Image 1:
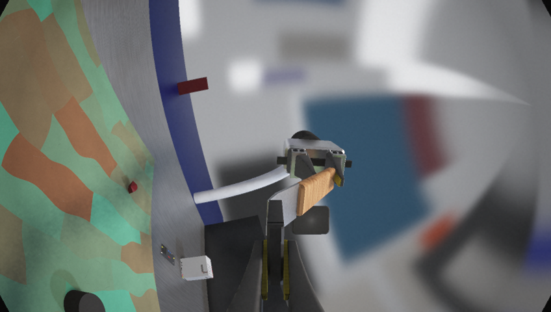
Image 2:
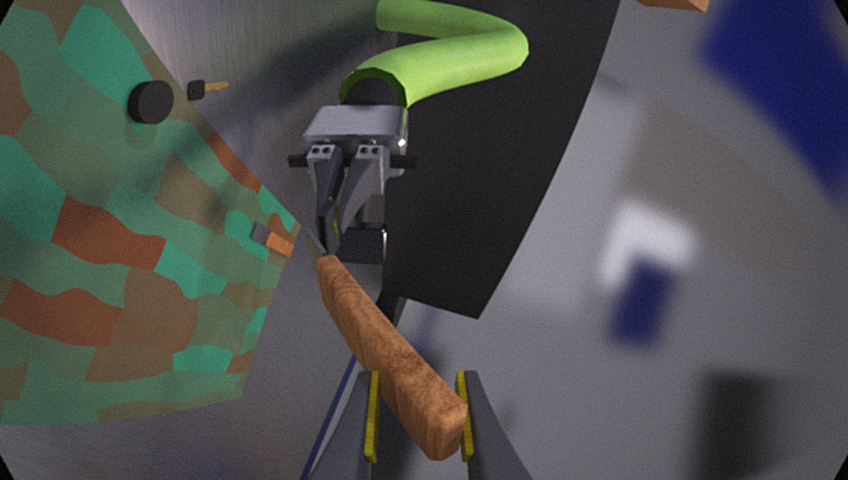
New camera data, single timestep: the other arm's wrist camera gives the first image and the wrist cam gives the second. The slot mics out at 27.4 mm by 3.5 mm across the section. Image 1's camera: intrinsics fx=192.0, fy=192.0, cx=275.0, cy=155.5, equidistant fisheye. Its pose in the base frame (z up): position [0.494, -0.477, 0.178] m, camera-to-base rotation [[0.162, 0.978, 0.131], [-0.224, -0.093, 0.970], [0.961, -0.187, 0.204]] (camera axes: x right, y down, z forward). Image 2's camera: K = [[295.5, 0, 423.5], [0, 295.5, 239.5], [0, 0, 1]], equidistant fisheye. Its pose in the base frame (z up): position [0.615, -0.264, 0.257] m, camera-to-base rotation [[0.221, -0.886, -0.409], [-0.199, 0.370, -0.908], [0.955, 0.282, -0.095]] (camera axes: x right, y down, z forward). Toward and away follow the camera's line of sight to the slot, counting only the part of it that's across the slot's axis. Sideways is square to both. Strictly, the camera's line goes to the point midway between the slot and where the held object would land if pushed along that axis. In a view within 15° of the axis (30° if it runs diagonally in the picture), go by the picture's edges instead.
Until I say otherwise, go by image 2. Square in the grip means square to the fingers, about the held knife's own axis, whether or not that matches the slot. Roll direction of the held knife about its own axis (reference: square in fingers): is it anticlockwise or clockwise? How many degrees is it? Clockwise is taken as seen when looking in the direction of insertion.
Clockwise, 0.1°
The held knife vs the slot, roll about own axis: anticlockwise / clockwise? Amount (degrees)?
Anticlockwise, 3.0°
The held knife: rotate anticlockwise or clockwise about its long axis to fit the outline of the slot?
Clockwise
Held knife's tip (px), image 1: (267, 218)
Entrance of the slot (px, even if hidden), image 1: (275, 228)
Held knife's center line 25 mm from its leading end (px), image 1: (289, 205)
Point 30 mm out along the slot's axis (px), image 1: (275, 205)
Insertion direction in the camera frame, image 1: [0.00, 0.13, -0.99]
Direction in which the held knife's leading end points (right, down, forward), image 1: [-0.54, 0.09, -0.84]
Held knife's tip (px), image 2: (308, 247)
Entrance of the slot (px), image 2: (323, 239)
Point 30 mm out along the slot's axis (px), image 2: (305, 266)
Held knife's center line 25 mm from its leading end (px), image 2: (321, 268)
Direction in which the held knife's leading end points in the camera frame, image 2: [-0.56, -0.36, 0.75]
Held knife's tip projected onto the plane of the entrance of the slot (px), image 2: (315, 237)
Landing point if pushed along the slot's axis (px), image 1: (266, 229)
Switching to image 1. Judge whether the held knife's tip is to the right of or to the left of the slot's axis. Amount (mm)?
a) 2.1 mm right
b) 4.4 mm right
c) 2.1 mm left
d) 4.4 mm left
d
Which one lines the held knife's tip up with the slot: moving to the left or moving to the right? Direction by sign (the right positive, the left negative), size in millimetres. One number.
4.4
